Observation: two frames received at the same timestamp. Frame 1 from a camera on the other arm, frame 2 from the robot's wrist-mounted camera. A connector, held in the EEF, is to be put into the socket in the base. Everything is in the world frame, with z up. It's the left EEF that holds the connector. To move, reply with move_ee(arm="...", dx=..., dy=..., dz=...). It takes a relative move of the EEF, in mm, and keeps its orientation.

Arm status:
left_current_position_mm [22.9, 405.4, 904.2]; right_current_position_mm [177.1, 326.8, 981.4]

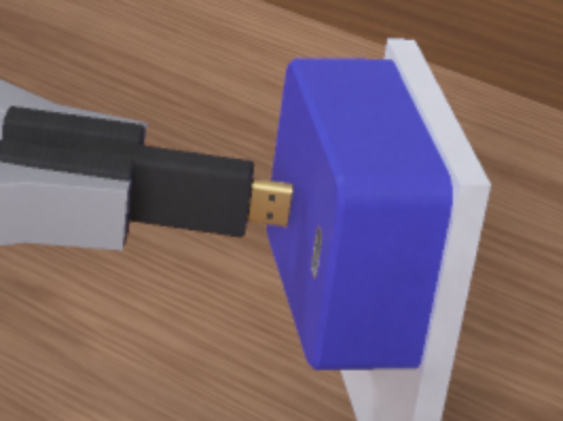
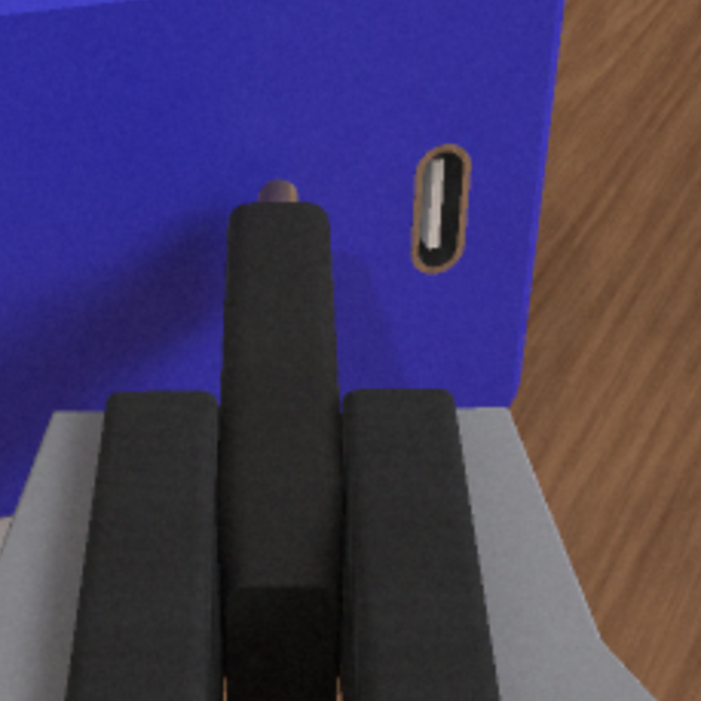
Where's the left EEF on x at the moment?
22.9 mm
